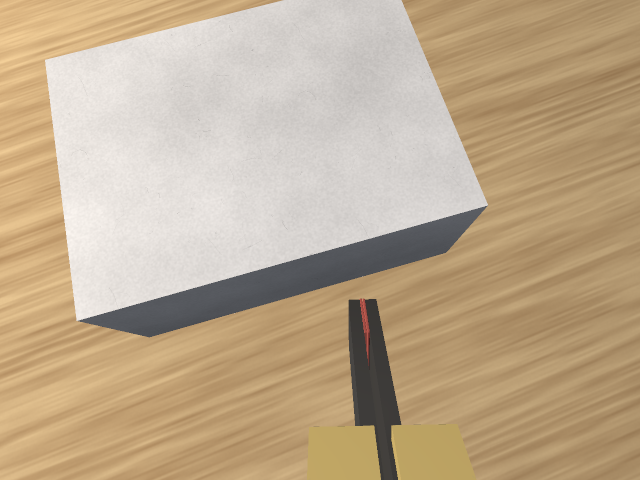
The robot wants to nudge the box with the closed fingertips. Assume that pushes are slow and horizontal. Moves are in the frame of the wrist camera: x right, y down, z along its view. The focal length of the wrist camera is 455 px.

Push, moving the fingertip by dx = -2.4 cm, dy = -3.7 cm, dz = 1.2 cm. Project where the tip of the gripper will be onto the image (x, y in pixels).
[292, 213]

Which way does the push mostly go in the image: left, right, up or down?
up

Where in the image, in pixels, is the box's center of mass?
[263, 165]

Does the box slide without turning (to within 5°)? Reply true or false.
true
